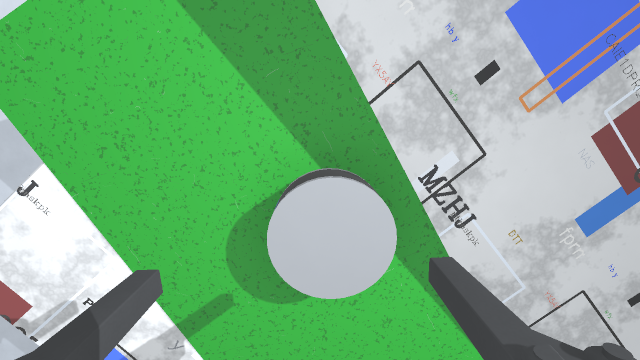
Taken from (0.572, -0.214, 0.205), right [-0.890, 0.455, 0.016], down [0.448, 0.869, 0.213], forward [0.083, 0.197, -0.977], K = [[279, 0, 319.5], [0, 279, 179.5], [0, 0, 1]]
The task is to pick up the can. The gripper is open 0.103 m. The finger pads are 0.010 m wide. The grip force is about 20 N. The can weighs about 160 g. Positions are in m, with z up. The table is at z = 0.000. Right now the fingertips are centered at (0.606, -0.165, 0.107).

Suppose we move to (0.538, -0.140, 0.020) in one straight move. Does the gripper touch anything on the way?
Yes.

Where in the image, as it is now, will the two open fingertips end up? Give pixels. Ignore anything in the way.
(334, 196) and (483, 190)

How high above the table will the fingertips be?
0.020 m

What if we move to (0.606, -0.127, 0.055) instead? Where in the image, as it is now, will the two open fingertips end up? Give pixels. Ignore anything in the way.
(244, 282) and (418, 275)

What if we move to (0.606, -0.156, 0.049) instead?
(222, 237) and (395, 230)

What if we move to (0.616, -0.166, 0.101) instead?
(147, 281) and (398, 271)

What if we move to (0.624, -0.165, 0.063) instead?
(177, 248) and (366, 240)

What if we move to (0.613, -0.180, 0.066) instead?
(177, 219) and (375, 211)
